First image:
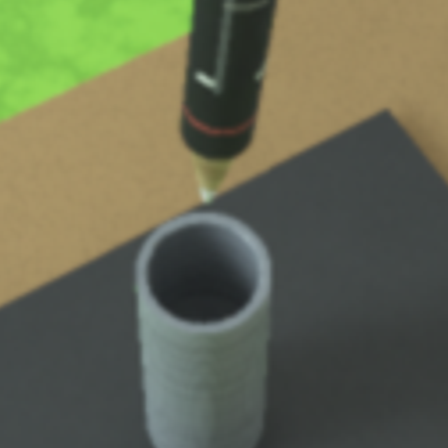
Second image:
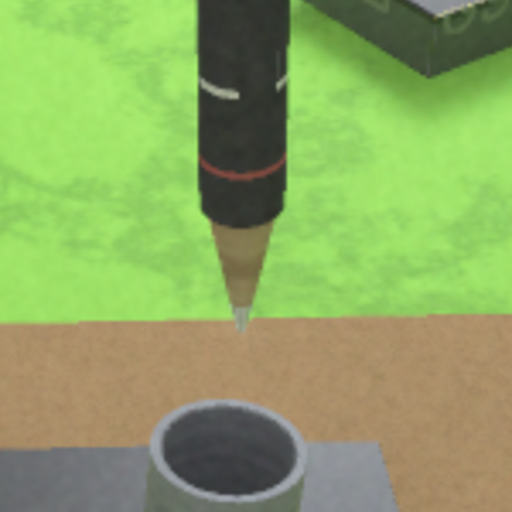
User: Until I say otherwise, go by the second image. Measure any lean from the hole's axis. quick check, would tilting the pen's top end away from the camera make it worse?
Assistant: no
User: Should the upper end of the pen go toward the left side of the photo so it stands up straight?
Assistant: No
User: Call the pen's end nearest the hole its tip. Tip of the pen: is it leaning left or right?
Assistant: Right.
